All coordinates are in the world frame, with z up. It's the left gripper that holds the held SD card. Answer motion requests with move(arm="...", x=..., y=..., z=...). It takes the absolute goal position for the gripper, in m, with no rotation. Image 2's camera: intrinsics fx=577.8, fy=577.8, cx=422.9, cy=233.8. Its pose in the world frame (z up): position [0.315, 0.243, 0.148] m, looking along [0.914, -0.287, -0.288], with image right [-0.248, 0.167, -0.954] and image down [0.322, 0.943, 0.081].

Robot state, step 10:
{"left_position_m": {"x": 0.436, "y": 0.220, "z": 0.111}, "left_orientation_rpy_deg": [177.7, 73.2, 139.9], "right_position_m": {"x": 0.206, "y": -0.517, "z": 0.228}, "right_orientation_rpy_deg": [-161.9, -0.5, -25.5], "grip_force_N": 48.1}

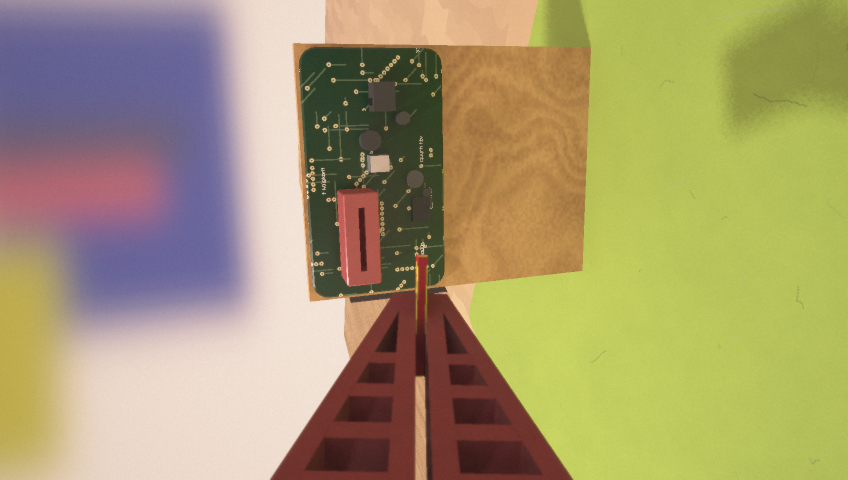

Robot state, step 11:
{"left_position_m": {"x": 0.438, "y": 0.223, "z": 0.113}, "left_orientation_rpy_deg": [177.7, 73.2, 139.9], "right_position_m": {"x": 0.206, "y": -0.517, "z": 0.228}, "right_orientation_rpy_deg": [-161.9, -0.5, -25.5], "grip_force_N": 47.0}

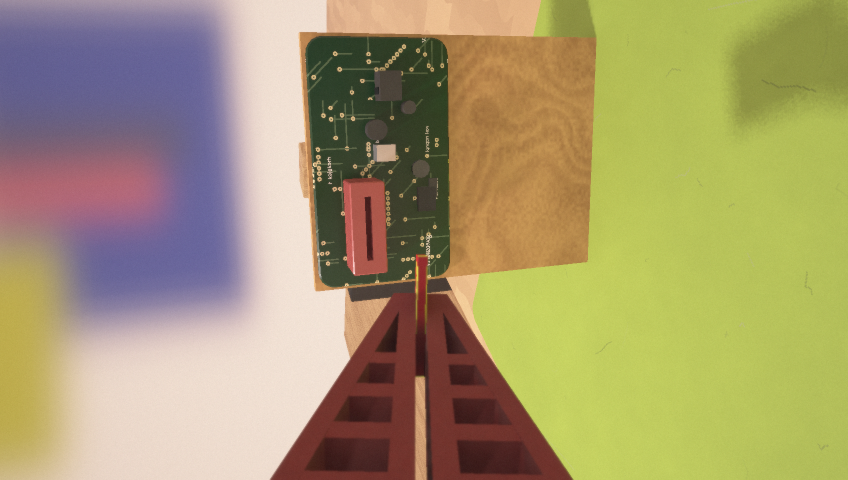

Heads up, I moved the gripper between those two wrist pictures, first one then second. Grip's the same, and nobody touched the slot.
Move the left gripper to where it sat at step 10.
move(arm="left", x=0.436, y=0.220, z=0.111)
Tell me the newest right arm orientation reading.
[-161.9, -0.5, -25.5]
